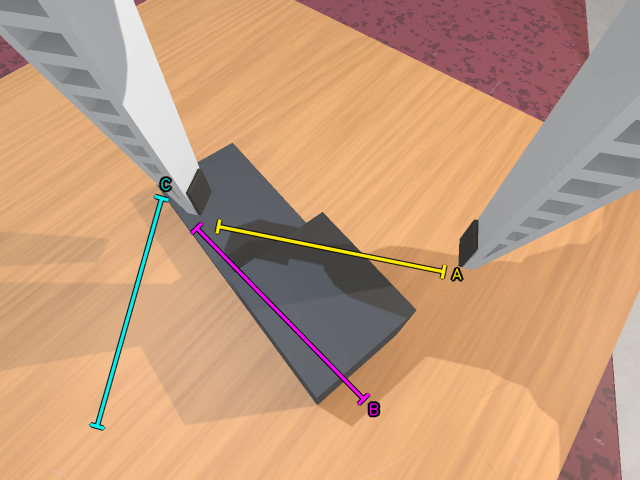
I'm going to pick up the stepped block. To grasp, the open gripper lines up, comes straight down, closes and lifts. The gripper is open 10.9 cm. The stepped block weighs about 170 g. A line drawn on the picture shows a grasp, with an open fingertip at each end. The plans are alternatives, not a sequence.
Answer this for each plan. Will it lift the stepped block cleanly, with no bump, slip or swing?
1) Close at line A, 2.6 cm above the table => No.
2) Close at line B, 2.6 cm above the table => Yes.
